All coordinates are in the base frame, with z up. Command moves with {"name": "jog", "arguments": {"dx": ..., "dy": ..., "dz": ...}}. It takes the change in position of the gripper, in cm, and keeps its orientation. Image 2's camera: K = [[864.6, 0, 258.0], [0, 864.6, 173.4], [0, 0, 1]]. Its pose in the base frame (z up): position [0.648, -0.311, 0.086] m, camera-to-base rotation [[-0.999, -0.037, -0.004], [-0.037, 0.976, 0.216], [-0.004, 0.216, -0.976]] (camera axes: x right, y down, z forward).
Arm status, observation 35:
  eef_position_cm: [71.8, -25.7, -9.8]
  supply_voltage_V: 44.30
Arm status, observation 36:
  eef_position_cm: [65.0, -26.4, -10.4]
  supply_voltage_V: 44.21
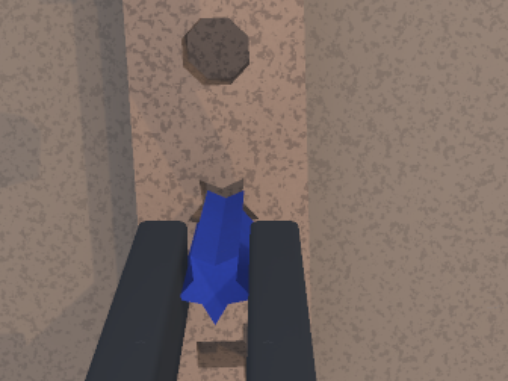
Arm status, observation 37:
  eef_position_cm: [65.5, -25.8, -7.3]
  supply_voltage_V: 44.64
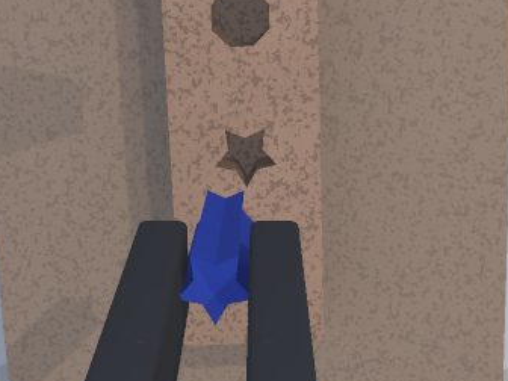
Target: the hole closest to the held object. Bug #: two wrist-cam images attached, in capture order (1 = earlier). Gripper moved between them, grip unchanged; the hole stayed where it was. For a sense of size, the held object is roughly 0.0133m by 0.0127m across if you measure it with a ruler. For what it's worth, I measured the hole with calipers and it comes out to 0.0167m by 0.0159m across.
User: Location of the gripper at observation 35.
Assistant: [71.8, -25.7, -9.8]
